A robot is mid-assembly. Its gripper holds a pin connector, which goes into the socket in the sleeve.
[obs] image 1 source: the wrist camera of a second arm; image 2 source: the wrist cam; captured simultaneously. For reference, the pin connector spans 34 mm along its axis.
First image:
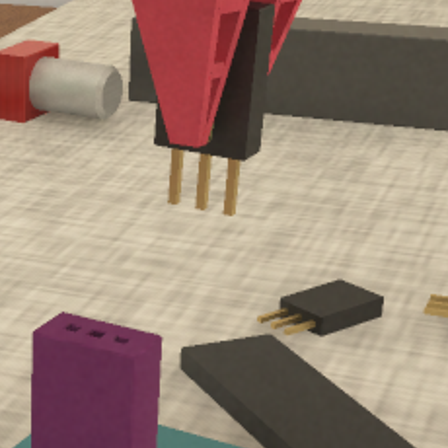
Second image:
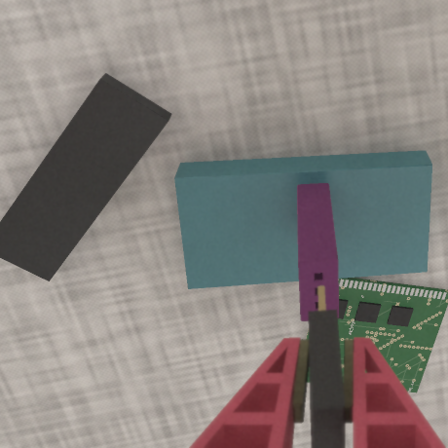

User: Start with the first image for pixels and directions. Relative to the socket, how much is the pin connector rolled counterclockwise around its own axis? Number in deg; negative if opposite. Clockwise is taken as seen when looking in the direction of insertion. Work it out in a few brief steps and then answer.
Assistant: Across its tip, its midline runs from x=169, y=202 to x=233, y=215
Matched to the socket, that would run from x=169, y=202 to x=233, y=215
So it's rolled about 0°
Answer: 0

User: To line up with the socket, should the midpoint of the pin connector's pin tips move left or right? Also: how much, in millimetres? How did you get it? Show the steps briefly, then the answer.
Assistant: Tip at x=201, y=208, socket at x=96, y=333
Gap along the axis ≈ 27.6 mm
Pushed straight in, it lands at x=191, y=356
Its miss has a component of 96.0 px right
Scale that way ≈ 5.59 px/mm
Offset = 96.0 / 5.59 = 17.2 mm
Answer: left, 17.2 mm

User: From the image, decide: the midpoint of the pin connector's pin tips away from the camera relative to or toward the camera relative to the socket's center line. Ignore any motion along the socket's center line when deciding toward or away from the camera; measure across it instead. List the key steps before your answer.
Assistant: The first image: tip at x=201, y=208, socket at x=96, y=333
The second image: tip at x=321, y=306, socket at x=319, y=291
Let g be the gap along the axis, d the offset away from the first image's camera, and s the offset to the right in the first image
s ≈ 17.2 mm
In the first image it looks 21.5 mm out along the axis: 0.91 g + 0.41 d - 0.01 s = 21.5
In the second image it looks 0.4 mm across the axis (right is positive): -0.91 d - 0.41 s = 0.4
Solving: g = 27.5 mm, d = -8.2 mm
Answer: toward

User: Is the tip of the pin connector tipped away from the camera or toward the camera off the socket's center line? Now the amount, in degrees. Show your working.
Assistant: Tip at x=201, y=208
10 mm back along its center line: x=206, y=151
If it were straight, that would be at x=204, y=151
The difference has a component of 0.1 px away from the camera
At about 1.79 px/mm, that's 0.1 / 1.79 = 0.1 mm
Its tail end leans asin(0.1 / 10) = 1° that way, so its tip points toward the camera
Answer: toward, 1°

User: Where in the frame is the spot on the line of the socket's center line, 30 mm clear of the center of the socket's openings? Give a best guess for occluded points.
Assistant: x=101, y=177

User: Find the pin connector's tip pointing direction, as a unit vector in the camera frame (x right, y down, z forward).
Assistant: [0.01, 0.90, 0.44]

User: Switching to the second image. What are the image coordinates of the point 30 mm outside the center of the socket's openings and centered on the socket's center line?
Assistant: x=324, y=377

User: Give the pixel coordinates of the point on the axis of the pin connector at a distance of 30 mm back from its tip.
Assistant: x=327, y=420

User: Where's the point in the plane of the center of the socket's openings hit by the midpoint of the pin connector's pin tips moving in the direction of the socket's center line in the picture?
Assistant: x=316, y=236

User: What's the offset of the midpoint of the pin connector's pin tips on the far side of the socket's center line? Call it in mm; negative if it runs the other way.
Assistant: -19.0

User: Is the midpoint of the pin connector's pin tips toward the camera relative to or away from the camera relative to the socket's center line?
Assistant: toward
